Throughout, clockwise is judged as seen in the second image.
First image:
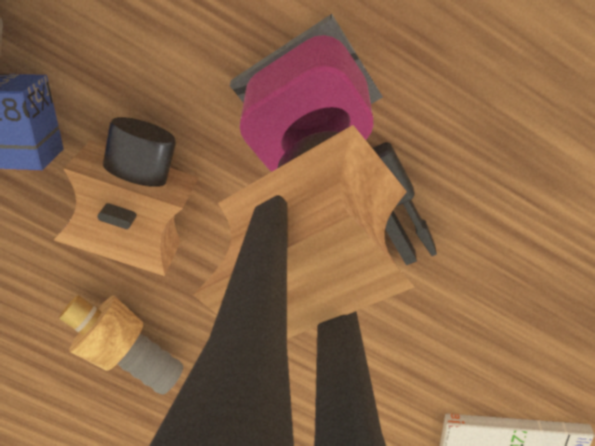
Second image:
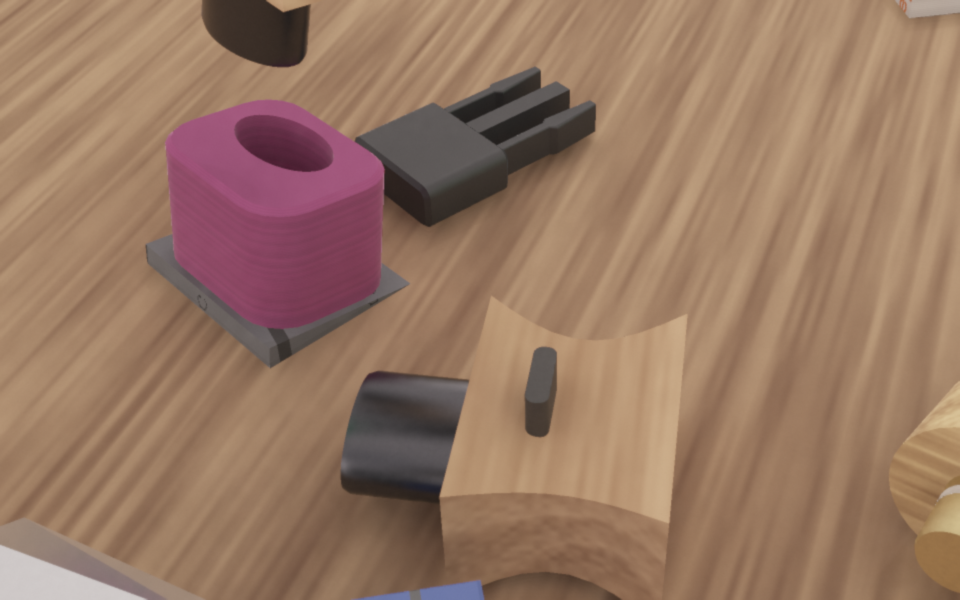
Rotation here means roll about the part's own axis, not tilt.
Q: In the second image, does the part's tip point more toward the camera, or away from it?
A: Away
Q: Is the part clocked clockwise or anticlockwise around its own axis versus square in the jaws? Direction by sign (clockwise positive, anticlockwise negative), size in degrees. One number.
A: -3
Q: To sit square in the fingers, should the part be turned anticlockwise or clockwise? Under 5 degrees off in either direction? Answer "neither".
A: neither
